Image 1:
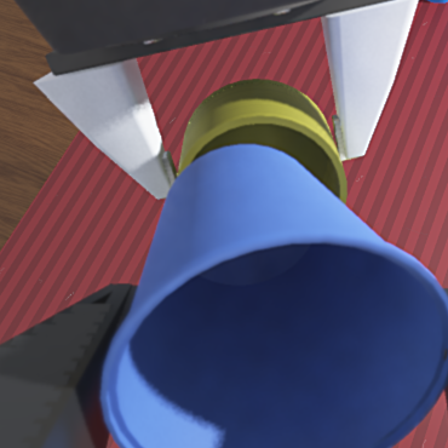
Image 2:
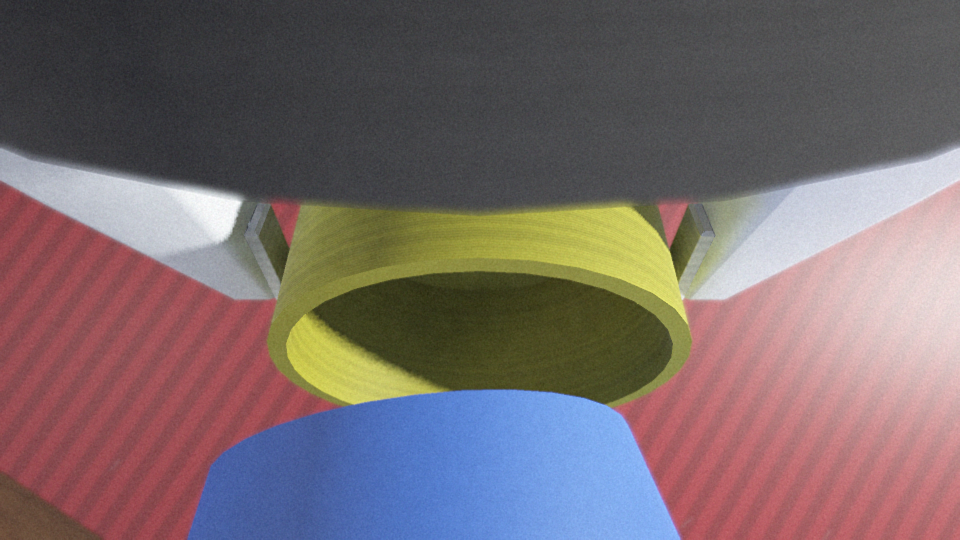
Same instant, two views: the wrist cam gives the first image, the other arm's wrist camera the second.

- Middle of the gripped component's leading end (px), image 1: (244, 221)
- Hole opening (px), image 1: (262, 198)
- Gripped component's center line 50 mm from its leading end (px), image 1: (274, 327)
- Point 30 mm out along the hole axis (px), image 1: (267, 253)
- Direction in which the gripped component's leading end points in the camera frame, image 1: [-0.22, -0.57, 0.79]
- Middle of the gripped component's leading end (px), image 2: (430, 469)
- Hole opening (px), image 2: (479, 369)
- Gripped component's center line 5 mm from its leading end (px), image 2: (433, 514)
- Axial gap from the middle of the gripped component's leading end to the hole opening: 13.3 mm
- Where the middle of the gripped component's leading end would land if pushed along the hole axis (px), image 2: (435, 365)
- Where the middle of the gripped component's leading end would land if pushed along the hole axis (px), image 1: (243, 198)
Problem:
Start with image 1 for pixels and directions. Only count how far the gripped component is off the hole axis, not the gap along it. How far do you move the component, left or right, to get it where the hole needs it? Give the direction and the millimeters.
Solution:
6.2 mm right
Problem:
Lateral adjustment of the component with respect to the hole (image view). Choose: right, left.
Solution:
Right
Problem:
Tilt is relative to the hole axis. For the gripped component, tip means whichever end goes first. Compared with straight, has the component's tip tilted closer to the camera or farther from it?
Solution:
Farther from the camera.
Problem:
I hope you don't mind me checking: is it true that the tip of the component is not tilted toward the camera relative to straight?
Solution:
Yes
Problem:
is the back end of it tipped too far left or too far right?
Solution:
right
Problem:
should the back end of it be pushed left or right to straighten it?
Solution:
left
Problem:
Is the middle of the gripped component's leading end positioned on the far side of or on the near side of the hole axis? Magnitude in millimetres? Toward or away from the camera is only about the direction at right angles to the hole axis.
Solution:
Near side, 0.3 mm
